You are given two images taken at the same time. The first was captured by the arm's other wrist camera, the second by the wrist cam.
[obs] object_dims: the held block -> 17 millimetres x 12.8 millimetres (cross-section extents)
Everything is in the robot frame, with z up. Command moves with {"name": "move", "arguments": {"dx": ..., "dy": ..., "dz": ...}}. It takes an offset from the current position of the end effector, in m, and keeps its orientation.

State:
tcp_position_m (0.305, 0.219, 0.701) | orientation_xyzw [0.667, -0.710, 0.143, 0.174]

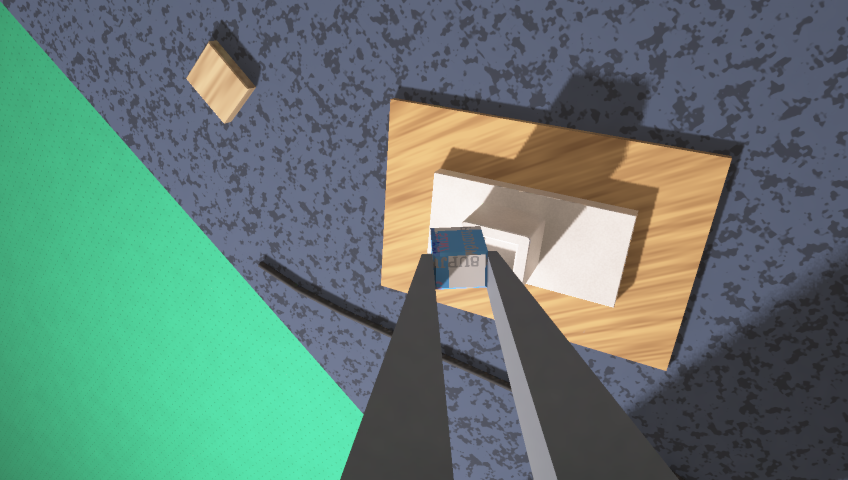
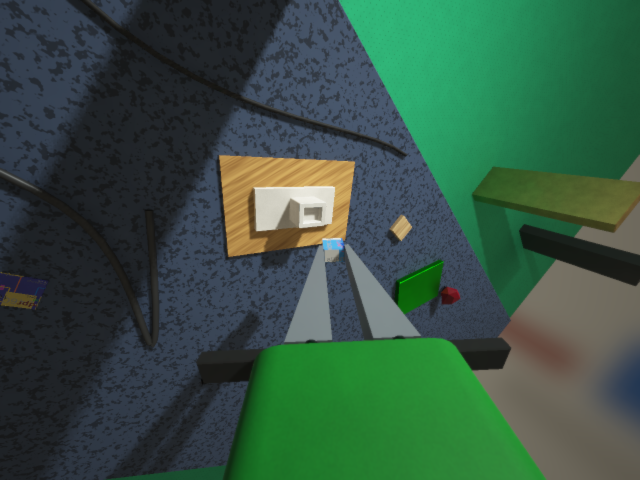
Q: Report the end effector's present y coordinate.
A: 0.219
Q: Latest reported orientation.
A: [0.667, -0.710, 0.143, 0.174]
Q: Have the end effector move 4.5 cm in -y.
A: {"name": "move", "arguments": {"dx": 0.000, "dy": -0.045, "dz": 0.000}}
